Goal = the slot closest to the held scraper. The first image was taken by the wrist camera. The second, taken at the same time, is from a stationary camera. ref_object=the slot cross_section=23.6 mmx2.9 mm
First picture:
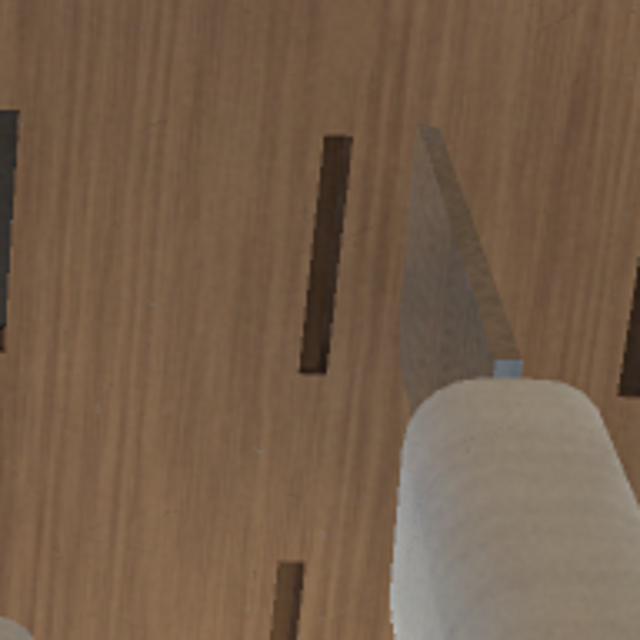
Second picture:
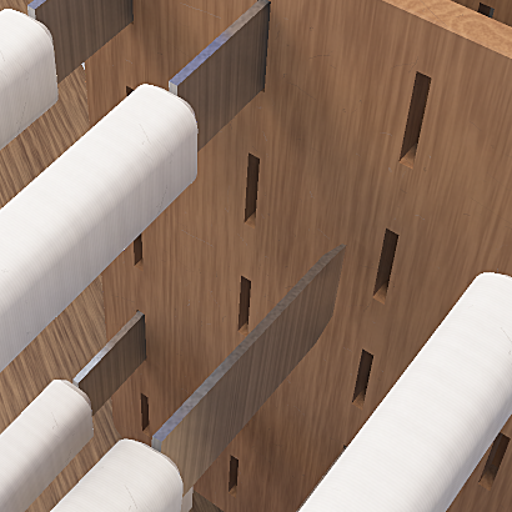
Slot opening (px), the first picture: (325, 257)
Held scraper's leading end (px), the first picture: (411, 223)
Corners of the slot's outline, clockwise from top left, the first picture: (324, 134), (353, 136), (326, 375), (298, 373)
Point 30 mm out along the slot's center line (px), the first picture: (372, 280)
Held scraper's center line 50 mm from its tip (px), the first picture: (464, 414)
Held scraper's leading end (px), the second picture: (337, 280)
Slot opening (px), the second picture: (385, 267)
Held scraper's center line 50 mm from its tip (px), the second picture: (210, 421)
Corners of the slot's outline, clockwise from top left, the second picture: (386, 227), (398, 235), (384, 304), (372, 297)
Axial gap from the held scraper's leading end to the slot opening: 6 mm
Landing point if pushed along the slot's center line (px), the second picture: (352, 262)
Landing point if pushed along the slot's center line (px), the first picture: (401, 220)
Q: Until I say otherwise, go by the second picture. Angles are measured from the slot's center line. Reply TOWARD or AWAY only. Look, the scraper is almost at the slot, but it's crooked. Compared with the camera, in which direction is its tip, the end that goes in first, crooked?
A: AWAY
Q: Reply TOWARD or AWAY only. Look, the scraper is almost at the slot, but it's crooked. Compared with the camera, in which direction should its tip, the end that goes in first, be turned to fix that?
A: TOWARD
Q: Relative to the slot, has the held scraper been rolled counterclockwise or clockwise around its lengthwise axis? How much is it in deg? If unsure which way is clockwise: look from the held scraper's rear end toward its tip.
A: Counterclockwise, 4.3°
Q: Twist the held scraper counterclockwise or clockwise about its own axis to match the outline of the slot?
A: Clockwise
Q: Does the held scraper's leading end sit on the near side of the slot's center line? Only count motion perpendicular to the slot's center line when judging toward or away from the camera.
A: No
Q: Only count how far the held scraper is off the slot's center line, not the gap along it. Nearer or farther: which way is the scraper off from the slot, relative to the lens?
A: Farther
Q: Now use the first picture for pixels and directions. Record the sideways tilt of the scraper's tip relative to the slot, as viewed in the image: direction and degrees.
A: Right, 4.4°
